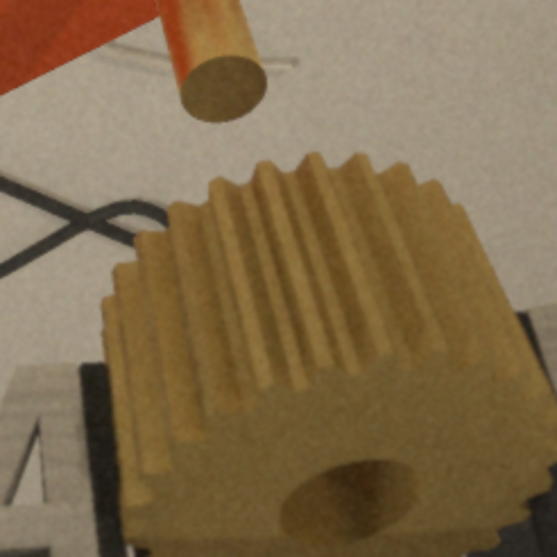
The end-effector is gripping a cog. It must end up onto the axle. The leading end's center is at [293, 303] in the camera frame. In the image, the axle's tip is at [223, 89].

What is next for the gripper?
Tilt the cog's tail end 5.9 degrees away from the viewer, pivoting on its leading end. Move the cog 0.7 mm to the left and 1.0 mm away from the viewer. Then push it straight on.
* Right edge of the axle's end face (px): [266, 76]
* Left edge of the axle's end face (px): [181, 102]
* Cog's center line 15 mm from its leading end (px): [330, 431]
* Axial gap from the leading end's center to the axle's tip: 30.9 mm
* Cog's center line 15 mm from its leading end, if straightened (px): [333, 442]
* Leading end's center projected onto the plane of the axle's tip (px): [227, 81]
